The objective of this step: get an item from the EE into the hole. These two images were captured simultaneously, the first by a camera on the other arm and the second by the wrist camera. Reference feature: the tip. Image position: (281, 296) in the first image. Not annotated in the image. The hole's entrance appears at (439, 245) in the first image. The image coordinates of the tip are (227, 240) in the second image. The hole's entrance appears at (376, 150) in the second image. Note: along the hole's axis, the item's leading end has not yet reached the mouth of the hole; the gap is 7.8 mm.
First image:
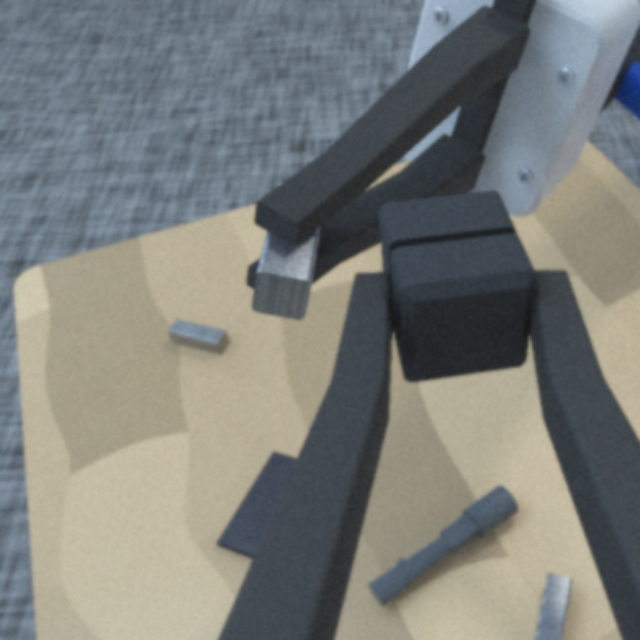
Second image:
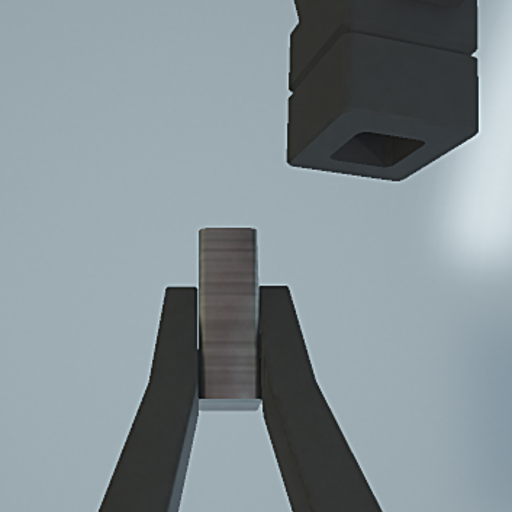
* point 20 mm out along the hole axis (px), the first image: (419, 184)
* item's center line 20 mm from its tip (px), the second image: (228, 343)
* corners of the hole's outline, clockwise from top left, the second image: (326, 158), (360, 130), (429, 141), (389, 168)
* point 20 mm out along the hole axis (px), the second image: (374, 281)
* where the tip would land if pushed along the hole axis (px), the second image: (228, 200)
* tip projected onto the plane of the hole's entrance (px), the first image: (283, 323)
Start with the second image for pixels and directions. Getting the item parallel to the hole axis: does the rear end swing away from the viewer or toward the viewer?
away
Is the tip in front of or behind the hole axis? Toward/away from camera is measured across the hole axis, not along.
behind
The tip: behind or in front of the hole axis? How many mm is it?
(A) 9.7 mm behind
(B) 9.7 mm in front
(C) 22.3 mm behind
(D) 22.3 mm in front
C
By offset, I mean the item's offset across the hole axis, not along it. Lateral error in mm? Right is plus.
-24.1 mm
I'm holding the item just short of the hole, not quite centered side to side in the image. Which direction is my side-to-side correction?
Rightward.
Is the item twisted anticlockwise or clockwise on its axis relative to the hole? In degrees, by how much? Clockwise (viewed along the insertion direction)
15 degrees anticlockwise
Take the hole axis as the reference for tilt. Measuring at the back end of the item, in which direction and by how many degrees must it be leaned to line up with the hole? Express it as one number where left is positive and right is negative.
+4°
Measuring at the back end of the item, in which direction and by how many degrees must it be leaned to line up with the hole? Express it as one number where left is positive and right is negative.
+4°
